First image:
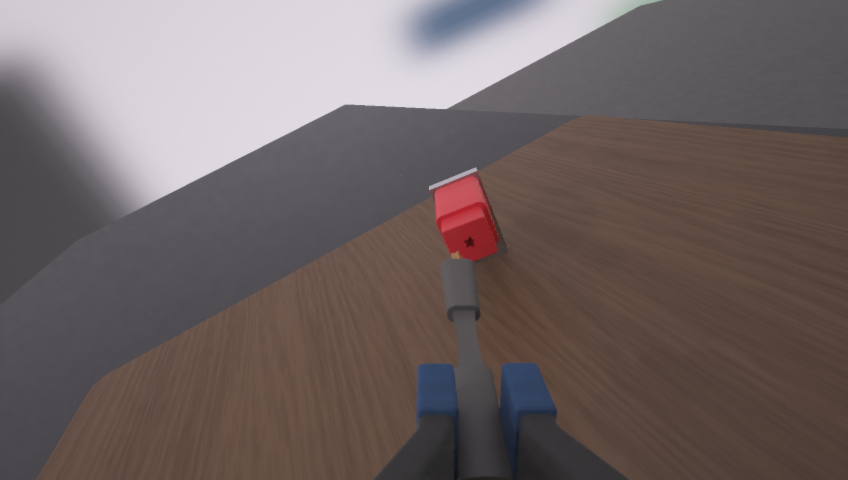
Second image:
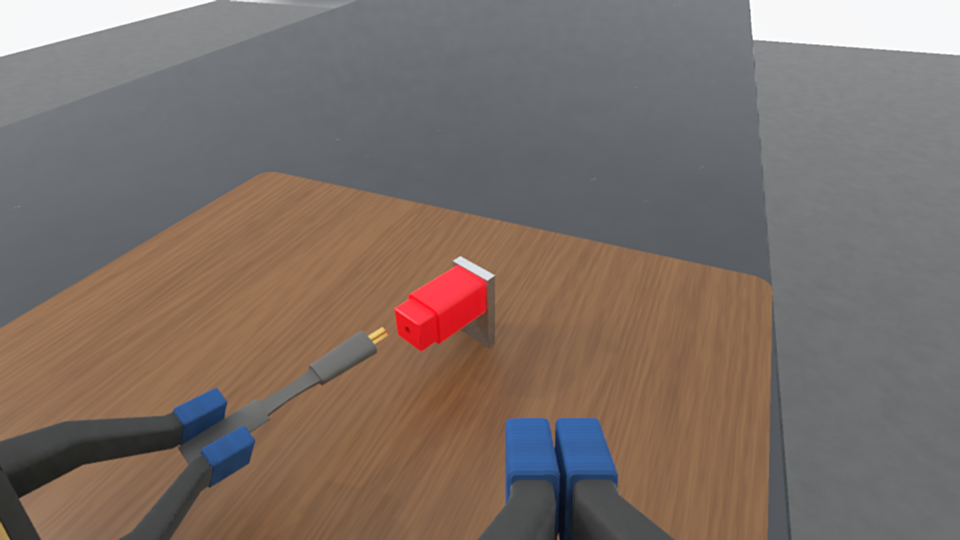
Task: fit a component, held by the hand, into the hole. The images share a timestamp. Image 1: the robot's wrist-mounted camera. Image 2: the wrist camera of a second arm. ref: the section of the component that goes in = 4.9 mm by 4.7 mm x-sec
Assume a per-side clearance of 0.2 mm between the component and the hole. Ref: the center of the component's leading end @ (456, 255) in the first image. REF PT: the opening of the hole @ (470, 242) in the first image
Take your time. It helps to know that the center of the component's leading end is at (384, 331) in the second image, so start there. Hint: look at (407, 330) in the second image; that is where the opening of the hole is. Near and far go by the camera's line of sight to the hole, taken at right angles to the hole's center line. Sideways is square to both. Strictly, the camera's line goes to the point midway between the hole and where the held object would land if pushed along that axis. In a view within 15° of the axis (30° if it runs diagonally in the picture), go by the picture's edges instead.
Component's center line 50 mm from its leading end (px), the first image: (466, 336)
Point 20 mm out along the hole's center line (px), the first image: (475, 266)
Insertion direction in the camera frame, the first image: [0.00, -0.45, 0.89]
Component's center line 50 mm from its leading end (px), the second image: (293, 389)
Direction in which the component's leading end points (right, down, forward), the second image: [0.68, -0.44, 0.58]
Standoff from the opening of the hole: 9.0 mm
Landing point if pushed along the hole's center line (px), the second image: (399, 322)
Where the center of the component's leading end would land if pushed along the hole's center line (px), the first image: (454, 245)

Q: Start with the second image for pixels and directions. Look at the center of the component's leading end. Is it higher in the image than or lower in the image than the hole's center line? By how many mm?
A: Higher, 5.6 mm

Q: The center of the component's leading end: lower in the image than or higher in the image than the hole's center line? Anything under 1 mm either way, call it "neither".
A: Higher

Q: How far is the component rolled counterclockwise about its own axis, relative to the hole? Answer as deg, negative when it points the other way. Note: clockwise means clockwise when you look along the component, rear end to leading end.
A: -23

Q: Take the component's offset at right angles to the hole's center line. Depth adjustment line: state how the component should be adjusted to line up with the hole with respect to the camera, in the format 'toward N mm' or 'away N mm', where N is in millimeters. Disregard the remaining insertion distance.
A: toward 3.4 mm

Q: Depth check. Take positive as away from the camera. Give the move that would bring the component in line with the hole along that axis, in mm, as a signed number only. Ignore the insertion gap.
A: -3.4

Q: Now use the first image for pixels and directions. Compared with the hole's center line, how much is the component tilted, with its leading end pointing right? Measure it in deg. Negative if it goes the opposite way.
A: 0
